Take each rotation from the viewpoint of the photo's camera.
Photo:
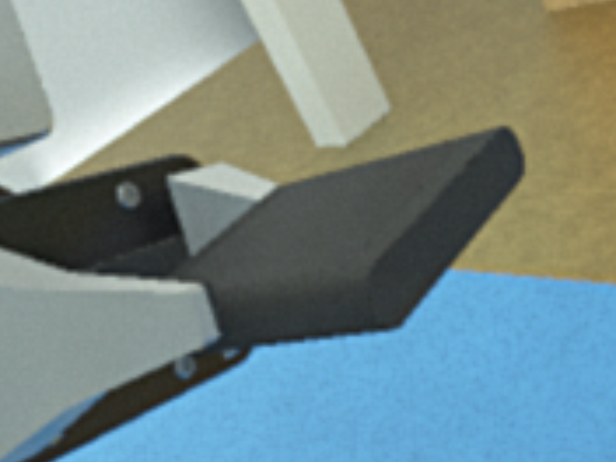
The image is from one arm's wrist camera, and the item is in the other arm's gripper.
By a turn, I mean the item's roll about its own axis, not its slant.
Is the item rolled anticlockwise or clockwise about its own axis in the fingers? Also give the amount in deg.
Anticlockwise, 15.1 degrees
